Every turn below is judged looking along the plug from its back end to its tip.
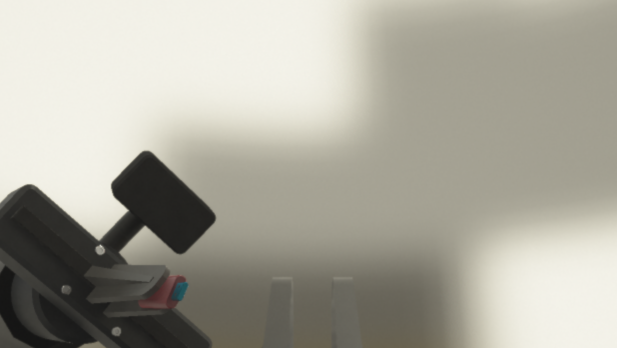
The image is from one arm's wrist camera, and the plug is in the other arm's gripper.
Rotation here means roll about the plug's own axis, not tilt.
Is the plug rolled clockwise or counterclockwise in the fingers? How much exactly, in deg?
Clockwise, 14.6°
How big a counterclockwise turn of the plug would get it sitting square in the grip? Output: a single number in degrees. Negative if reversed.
14.6
